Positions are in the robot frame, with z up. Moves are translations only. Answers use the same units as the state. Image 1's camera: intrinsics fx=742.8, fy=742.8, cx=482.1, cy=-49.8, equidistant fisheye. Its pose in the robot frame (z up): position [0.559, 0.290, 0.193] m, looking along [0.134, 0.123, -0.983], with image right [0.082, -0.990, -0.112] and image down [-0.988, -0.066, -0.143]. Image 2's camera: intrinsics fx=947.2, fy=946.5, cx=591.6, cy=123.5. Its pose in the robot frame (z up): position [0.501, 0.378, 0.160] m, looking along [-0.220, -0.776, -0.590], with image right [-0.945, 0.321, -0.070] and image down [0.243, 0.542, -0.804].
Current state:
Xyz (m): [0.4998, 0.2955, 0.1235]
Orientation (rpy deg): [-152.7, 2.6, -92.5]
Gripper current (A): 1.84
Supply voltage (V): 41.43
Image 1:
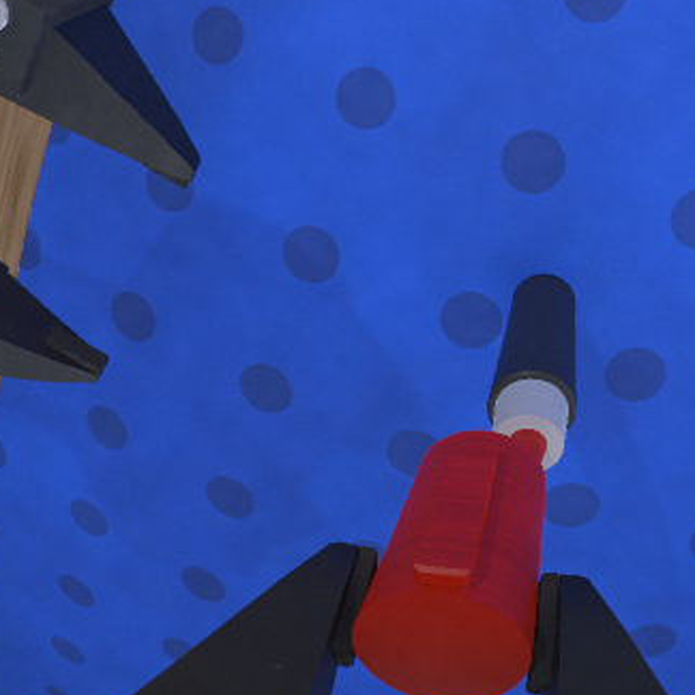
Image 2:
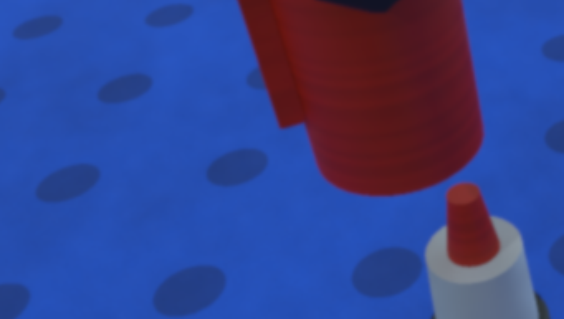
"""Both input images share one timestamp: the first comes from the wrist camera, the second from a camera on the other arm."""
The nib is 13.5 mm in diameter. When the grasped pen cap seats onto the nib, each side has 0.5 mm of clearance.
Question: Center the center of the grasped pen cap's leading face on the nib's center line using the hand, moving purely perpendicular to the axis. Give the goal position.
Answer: [0.4940, 0.2900, 0.1235]
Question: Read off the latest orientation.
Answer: [-152.7, 2.6, -92.5]
